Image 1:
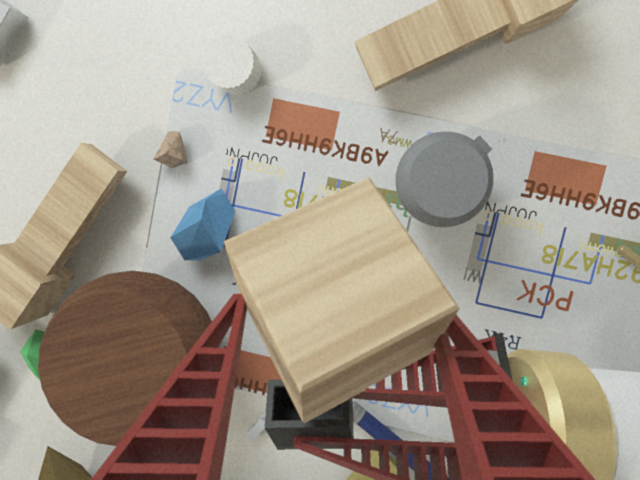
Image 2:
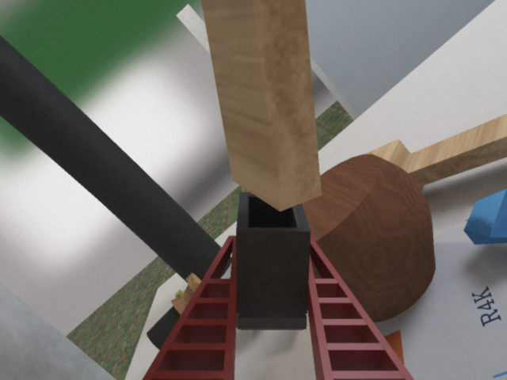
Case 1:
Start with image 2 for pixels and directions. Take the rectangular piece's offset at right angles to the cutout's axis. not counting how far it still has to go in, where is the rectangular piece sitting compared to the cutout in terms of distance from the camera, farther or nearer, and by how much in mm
nearer, 11 mm

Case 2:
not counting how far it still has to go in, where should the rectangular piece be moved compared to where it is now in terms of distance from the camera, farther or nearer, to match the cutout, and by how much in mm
farther, 11 mm

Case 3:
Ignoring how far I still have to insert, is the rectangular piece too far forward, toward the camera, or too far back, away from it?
It's too far forward.

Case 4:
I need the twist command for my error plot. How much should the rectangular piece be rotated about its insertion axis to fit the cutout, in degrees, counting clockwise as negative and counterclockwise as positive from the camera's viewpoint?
-28°

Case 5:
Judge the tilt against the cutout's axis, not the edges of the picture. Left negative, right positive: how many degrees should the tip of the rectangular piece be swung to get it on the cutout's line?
-8°

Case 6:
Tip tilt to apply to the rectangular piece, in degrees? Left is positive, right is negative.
+8°

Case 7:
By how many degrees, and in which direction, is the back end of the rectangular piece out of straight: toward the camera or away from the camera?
7°, toward the camera

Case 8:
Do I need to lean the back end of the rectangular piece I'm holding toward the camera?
No.

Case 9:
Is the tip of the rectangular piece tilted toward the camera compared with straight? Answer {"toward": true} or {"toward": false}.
{"toward": false}

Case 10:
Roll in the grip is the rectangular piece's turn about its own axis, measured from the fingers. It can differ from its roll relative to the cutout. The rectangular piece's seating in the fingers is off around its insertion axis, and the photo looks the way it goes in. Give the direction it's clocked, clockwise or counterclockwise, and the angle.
counterclockwise, 28°

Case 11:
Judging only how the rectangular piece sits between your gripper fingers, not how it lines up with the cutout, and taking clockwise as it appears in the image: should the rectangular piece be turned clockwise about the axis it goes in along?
Yes

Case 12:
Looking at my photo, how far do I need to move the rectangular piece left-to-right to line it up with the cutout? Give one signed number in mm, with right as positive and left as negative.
-1 mm

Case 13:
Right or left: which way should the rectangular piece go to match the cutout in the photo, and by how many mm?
Left, 1 mm

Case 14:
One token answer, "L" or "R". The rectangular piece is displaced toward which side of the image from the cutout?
R
